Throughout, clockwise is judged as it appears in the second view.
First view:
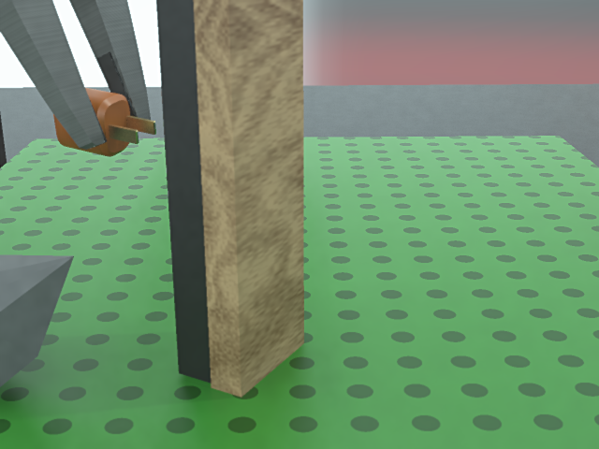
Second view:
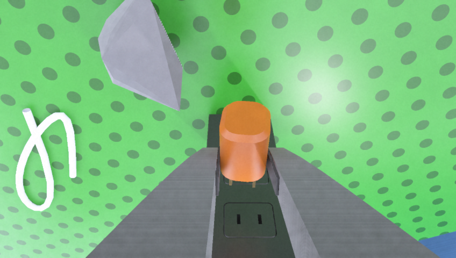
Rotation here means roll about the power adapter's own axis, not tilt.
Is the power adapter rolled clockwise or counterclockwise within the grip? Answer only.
clockwise
